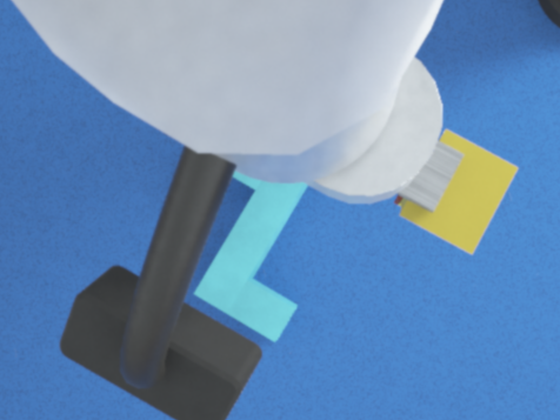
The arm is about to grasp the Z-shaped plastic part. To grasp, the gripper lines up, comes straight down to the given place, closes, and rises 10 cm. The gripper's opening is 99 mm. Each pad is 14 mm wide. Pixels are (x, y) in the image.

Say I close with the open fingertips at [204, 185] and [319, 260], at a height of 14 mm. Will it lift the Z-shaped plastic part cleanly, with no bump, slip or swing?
Yes
